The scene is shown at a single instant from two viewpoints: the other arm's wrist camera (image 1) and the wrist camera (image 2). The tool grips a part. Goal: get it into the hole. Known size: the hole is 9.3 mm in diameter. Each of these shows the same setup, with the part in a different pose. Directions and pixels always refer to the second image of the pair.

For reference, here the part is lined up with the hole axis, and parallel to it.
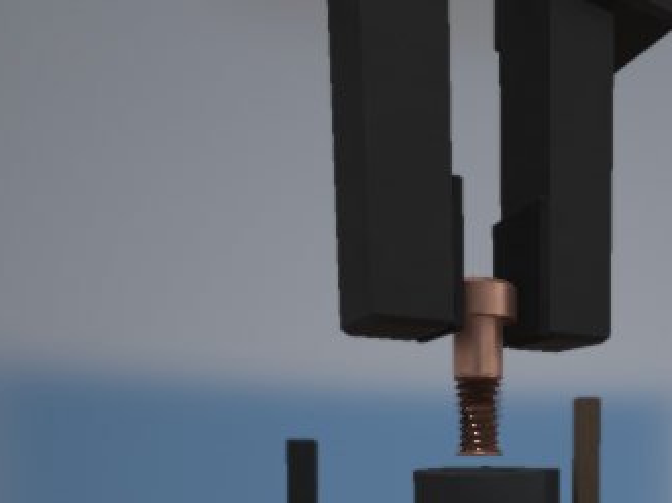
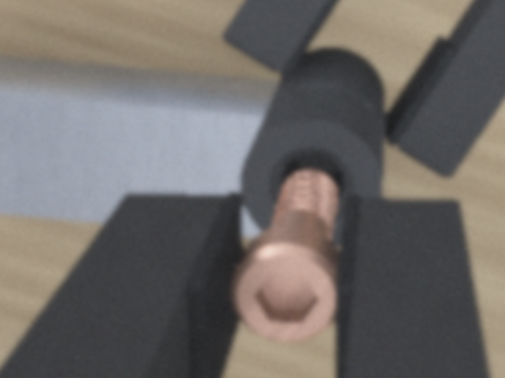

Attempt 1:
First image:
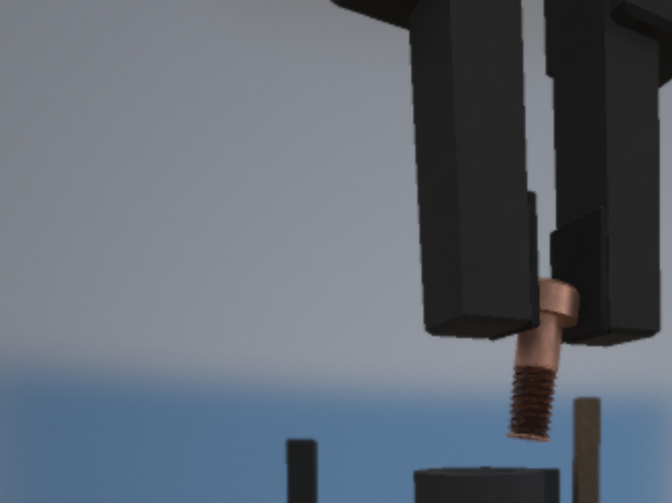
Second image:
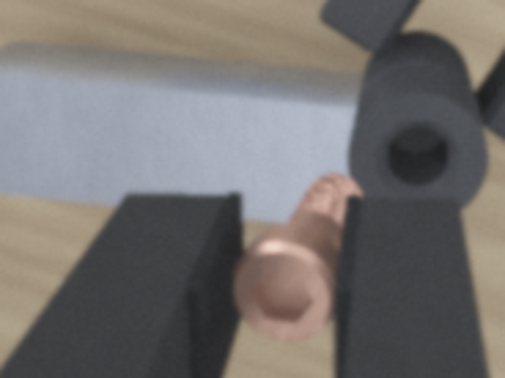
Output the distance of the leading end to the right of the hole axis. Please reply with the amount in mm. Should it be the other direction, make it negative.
-11.1
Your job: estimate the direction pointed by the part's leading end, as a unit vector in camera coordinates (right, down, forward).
[0.15, -0.23, 0.96]

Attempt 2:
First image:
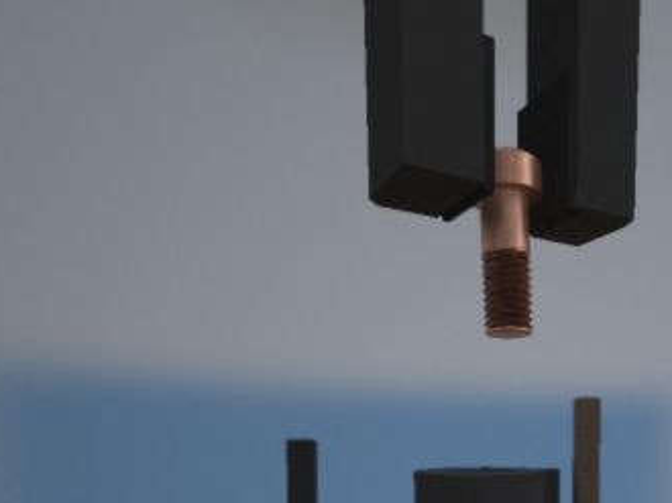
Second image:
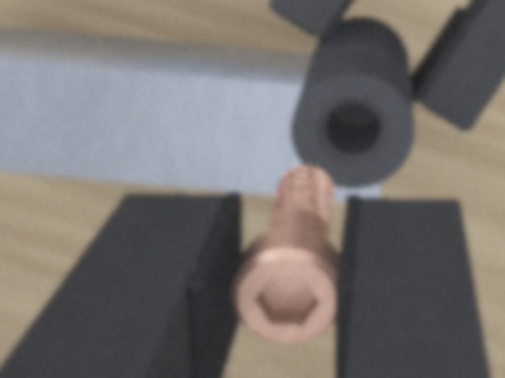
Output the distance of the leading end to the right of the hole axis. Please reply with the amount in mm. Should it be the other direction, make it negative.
-5.5
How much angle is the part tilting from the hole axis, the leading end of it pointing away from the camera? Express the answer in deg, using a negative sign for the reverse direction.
-2
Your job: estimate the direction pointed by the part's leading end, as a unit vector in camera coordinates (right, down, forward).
[-0.03, -0.31, 0.95]

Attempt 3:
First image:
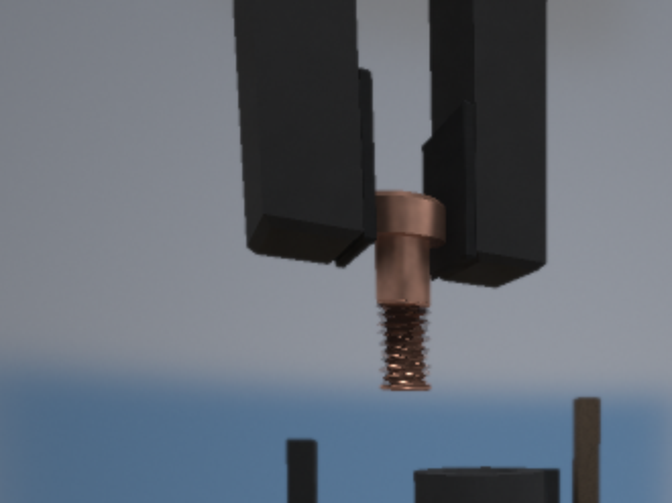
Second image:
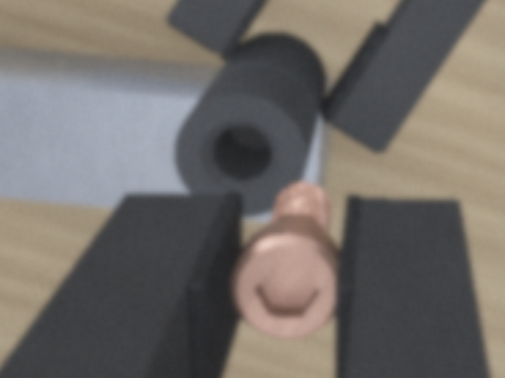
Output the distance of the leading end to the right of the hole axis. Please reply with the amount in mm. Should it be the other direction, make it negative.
11.2
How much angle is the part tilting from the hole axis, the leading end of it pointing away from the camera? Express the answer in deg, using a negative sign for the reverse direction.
7
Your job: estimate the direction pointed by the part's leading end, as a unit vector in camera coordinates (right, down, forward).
[-0.05, -0.15, 0.99]
